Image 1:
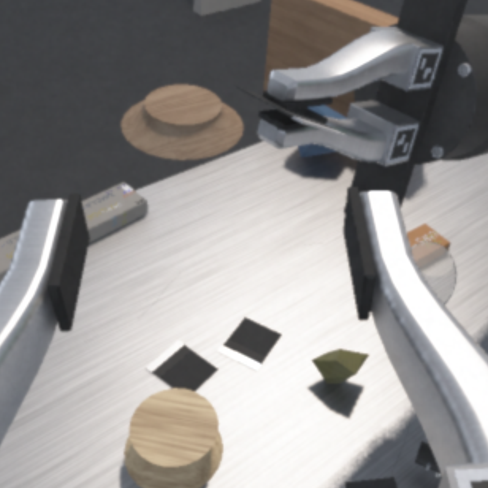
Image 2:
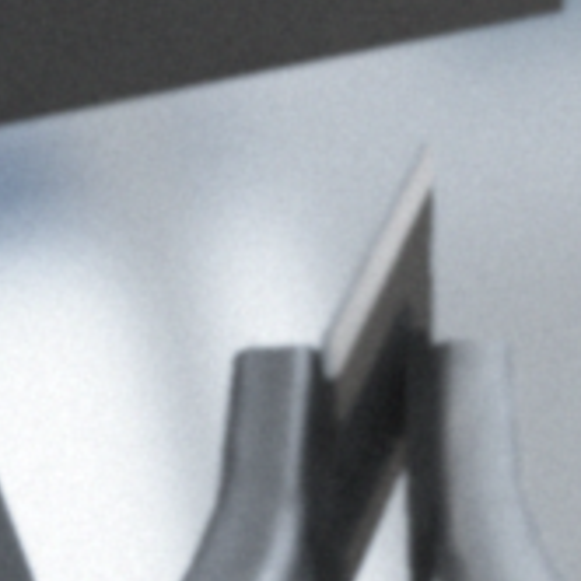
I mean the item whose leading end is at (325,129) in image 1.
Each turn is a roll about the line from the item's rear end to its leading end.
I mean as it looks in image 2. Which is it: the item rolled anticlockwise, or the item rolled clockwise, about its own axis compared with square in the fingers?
Clockwise

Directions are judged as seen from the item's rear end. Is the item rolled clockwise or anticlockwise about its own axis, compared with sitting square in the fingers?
Anticlockwise

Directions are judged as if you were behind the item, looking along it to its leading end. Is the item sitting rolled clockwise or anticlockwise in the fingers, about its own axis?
Anticlockwise

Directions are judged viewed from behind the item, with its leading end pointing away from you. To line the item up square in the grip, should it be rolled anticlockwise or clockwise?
Clockwise
